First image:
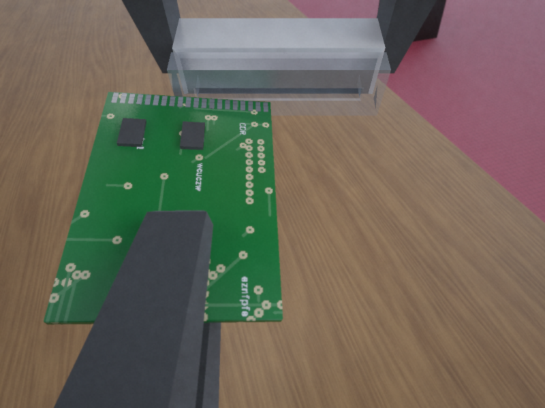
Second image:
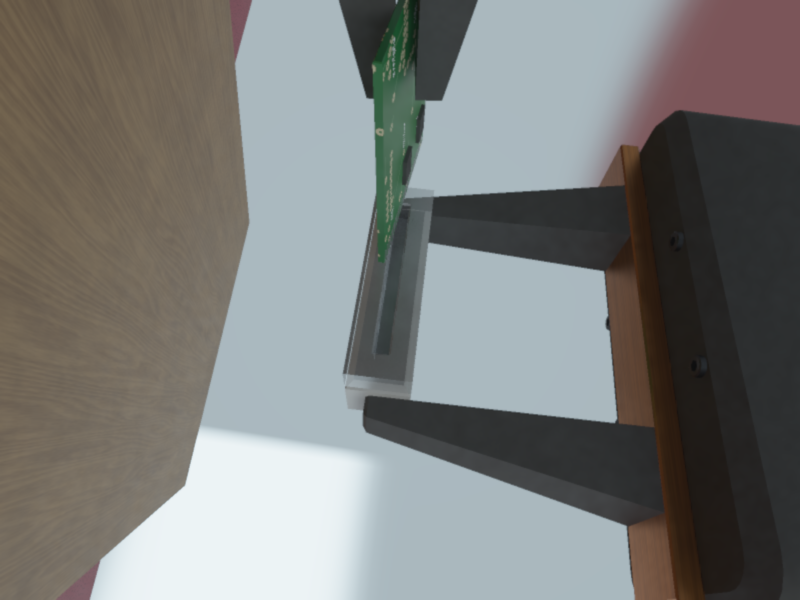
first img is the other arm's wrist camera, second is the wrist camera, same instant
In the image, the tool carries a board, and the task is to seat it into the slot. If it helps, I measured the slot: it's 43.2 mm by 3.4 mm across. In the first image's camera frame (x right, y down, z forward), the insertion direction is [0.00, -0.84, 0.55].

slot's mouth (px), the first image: [278, 94]
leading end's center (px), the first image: [191, 98]
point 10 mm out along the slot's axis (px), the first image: [278, 121]
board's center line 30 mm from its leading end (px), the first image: [181, 193]
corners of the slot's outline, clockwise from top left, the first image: [195, 89], [362, 89], [359, 99], [197, 99]
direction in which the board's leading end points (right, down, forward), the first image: [-0.05, -0.84, 0.54]
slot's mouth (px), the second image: [393, 272]
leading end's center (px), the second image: [401, 197]
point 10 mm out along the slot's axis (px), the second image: [393, 248]
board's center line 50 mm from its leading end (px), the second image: [407, 24]
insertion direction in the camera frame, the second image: [-0.03, 0.52, 0.86]
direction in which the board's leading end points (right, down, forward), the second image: [-0.03, 0.48, 0.88]
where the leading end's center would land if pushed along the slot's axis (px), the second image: [401, 200]
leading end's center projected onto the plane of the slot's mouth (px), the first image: [192, 96]
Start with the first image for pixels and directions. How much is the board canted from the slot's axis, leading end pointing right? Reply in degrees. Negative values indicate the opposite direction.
-3
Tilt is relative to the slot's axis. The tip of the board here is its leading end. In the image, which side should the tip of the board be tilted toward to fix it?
Right
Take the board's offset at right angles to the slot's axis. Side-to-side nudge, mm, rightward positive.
22 mm
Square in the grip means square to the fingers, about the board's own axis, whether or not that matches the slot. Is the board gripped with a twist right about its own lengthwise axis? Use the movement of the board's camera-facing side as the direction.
yes
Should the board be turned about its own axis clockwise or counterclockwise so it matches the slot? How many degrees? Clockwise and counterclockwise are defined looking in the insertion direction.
counterclockwise, 7 deg
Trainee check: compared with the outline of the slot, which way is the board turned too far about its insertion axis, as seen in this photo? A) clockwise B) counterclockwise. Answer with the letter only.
A
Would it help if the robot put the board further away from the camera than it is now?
No
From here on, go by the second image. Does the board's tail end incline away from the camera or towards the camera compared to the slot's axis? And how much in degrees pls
towards, 3 deg
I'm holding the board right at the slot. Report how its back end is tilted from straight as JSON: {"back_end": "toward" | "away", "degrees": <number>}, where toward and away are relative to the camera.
{"back_end": "toward", "degrees": 3}
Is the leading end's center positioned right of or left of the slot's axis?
right
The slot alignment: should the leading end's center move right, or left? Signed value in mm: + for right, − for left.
-1
